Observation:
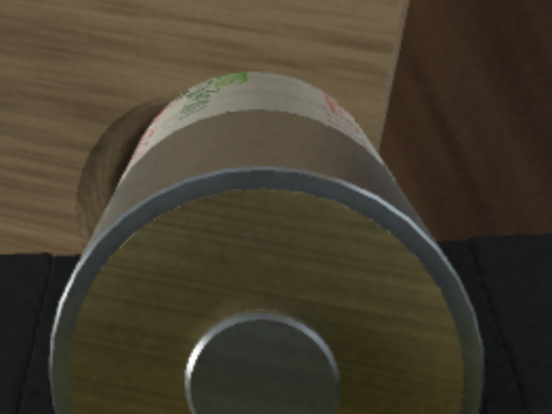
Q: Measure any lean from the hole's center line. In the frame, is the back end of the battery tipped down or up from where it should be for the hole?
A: down
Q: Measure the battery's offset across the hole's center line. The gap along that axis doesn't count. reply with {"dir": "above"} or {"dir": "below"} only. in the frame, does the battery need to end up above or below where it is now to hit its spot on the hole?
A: {"dir": "below"}
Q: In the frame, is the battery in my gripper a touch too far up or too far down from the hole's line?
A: up
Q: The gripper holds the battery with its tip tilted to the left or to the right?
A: The tip is tilted to the left.
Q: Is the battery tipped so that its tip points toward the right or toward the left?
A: Its tip points toward the left.
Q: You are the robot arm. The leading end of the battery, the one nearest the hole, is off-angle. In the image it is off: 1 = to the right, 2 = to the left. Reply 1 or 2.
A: 2
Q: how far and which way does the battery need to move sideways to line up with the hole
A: 9.8 mm left
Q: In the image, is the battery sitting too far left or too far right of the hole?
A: Right
